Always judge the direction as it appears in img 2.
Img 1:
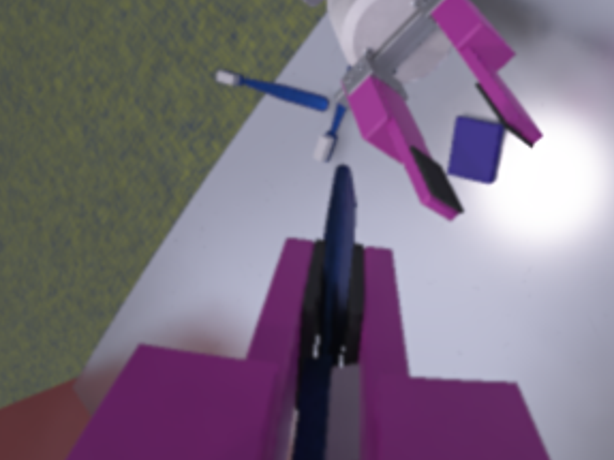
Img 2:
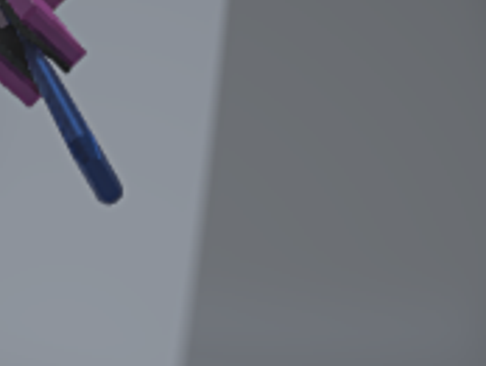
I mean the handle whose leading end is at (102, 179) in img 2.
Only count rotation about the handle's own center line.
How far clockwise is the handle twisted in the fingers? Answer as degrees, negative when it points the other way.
+16
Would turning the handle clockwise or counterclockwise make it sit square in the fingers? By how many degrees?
counterclockwise, 16°
